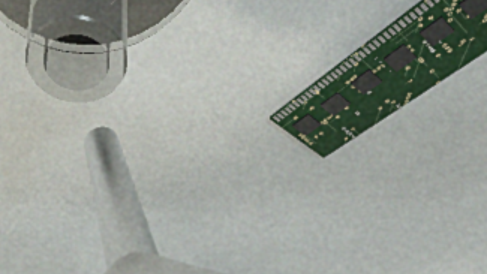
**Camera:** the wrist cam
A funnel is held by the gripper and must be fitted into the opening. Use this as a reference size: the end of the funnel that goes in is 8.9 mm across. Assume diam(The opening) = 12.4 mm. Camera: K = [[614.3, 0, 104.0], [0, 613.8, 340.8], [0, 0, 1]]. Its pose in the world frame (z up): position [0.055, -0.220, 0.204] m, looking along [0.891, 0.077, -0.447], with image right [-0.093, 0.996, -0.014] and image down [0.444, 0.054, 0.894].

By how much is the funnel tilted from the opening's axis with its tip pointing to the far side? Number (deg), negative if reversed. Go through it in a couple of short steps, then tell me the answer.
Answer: If it were straight, the funnel would be seen about 46° from end-on
It's seen about 32° from end-on
Its rear end leans 46 - 32 = 14° to the near side, so its tip points to the far side
=> 14
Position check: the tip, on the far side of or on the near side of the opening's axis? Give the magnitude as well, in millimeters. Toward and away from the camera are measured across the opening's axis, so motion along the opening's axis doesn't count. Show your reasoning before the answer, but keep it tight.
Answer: Tip at (101, 143), opening at (76, 63)
Gap along the axis ≈ 7.6 mm
Pushed straight in, it lands at (101, 115)
Its miss has a component of 50.2 px to the far side
Scale that way ≈ 4.13 px/mm
Offset = 50.2 / 4.13 = 12.2 mm
=> 12.2 mm to the far side
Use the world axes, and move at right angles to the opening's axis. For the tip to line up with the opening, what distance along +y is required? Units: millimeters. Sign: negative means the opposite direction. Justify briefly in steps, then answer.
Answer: Move right ≈ -5.3 mm, along [-0.04, 1.00, 0.00]
Move to the far side ≈ -12.2 mm, along [1.00, 0.04, 0.00]
y: -5.3 × 1.0 + -12.2 × 0.04 = -5.8 mm
=> -5.8
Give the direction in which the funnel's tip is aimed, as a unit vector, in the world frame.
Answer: [0.25, -0.14, -0.96]
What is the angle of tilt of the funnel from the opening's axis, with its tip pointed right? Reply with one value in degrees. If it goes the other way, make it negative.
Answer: -8
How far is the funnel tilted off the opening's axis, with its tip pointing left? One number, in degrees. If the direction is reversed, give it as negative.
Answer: 8
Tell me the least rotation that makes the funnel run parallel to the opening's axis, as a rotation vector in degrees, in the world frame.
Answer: [8, 15, 0]
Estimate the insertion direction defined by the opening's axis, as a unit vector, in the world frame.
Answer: [0.00, 0.00, -1.00]
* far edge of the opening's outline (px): (76, 90)
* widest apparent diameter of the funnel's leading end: 35 px
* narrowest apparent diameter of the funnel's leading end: 31 px
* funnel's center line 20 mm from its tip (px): (117, 203)
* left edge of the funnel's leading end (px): (83, 143)
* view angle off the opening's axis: 39°
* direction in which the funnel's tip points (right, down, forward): [-0.15, -0.75, 0.64]
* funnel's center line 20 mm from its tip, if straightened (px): (99, 223)
